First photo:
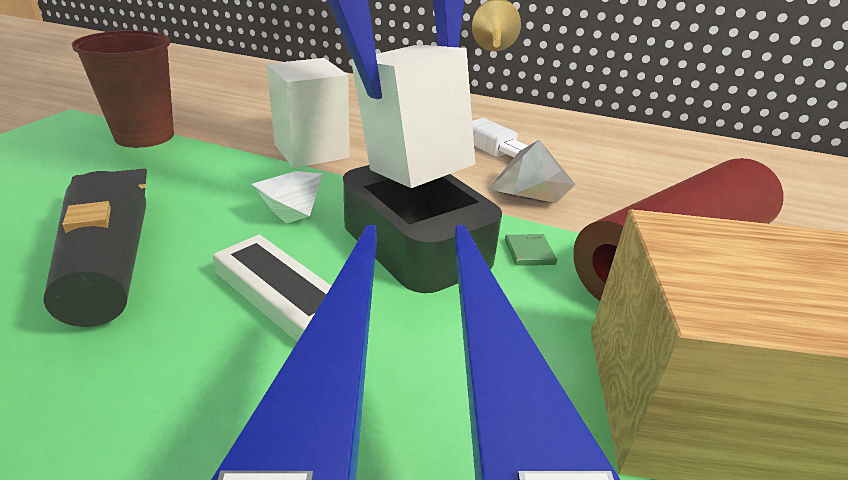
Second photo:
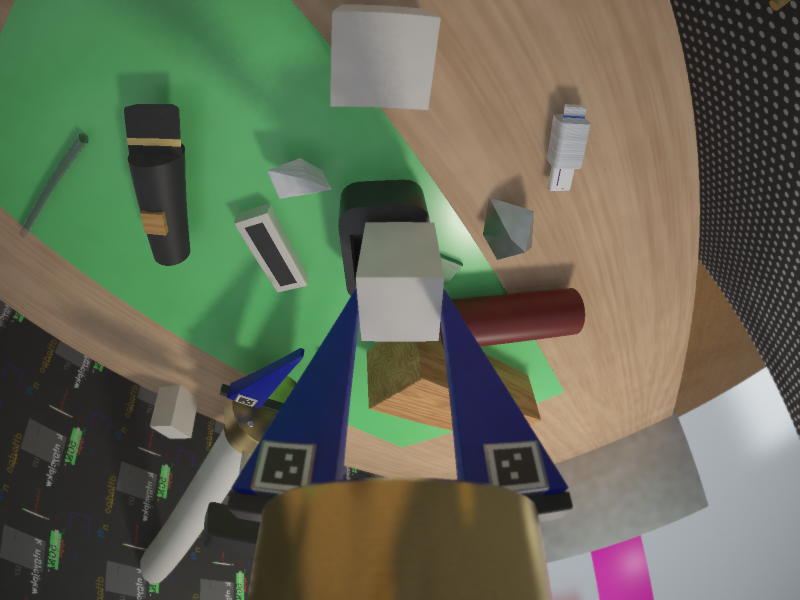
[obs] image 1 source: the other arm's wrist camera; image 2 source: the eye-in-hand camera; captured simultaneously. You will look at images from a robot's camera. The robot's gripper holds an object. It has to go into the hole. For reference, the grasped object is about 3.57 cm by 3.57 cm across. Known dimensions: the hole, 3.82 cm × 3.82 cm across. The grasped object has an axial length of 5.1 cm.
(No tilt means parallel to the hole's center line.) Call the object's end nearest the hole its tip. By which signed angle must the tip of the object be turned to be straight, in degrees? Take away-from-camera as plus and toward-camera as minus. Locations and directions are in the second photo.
-11°
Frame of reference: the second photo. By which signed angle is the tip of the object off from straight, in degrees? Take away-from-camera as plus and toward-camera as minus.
+11°
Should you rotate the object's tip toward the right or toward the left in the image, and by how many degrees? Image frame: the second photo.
Toward the left, 4°
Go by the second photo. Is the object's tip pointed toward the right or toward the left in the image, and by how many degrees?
Toward the right, 4°
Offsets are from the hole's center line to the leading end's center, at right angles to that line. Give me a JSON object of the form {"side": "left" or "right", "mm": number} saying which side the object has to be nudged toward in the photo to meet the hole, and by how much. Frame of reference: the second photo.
{"side": "left", "mm": 8.5}
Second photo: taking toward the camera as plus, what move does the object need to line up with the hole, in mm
-10.5 mm
